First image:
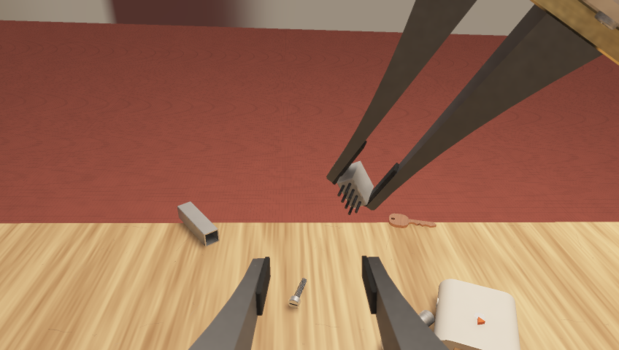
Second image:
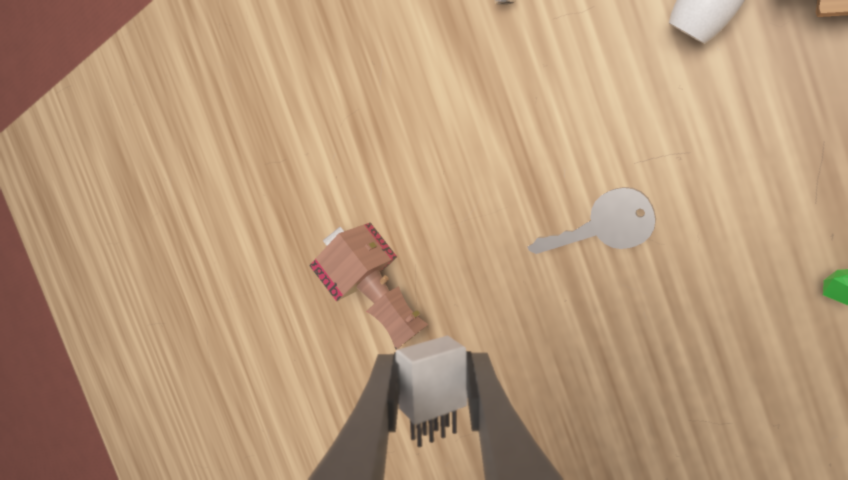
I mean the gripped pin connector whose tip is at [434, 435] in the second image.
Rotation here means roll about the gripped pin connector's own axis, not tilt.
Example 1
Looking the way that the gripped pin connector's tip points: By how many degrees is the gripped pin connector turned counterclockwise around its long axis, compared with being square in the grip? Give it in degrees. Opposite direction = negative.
+30
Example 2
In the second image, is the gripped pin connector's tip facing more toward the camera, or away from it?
Away
